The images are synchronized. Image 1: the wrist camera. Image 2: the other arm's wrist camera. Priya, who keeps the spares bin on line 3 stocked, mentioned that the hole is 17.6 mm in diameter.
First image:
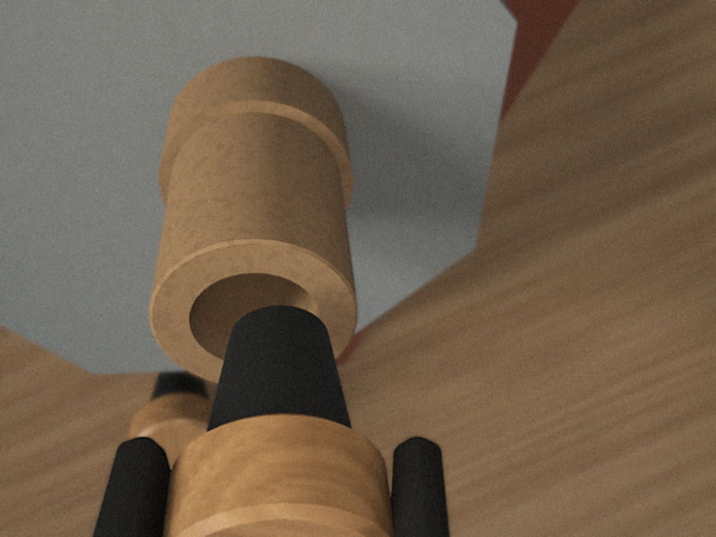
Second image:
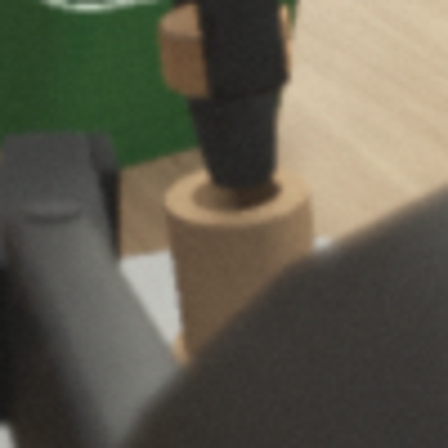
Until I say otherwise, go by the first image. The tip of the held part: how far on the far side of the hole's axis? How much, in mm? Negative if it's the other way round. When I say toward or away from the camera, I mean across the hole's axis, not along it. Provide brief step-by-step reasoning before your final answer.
The first image: tip at [279, 340], hole at [255, 321]
The second image: tip at [242, 175], hole at [236, 192]
Let g be the gap along the axis, d the offset away from the first image's camera, and s the offset to the right in the first image
s ≈ 3.2 mm
In the first image it looks 2.4 mm out along the axis: 0.7 g + 0.71 d - 0.02 s = 2.4
In the second image it looks 1.6 mm across the axis (right is positive): -1.0 d + 0.09 s = 1.6
Solving: g = 4.9 mm, d = -1.3 mm
Answer: -1.3

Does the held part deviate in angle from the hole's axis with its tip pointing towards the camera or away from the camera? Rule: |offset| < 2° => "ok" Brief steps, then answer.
Tip at [279, 340]
20 mm back along its center line: [280, 473]
If it were straight, that would be at [282, 472]
The difference has a component of 1.2 px away from the camera
At about 5.31 px/mm, that's 1.2 / 5.31 = 0.2 mm
Its back end leans asin(0.2 / 20) = 1° that way, so its tip points towards the camera
Answer: ok

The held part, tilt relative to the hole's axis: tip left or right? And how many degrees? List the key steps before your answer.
Tip at [279, 340]
20 mm back along its center line: [280, 473]
If it were straight, that would be at [282, 472]
The difference has a component of 2.1 px left
At about 9.12 px/mm, that's 2.1 / 9.12 = 0.2 mm
Its back end leans asin(0.2 / 20) = 1° that way, so its tip points right
Answer: right, 1°

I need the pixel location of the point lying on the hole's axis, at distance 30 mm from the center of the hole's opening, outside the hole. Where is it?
[252, 521]

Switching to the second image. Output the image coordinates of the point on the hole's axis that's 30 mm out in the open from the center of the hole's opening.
[218, 46]

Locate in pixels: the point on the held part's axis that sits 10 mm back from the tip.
[236, 126]

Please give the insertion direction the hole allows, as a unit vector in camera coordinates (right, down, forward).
[0.16, 0.93, 0.32]

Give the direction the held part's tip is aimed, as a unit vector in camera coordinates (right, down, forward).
[0.17, 0.94, 0.31]

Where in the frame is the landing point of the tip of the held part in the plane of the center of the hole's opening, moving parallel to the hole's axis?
[245, 198]

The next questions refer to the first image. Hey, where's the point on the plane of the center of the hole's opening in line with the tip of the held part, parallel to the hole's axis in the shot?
[279, 314]

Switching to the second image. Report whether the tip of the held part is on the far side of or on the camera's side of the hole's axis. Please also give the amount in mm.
camera's side, 3.1 mm
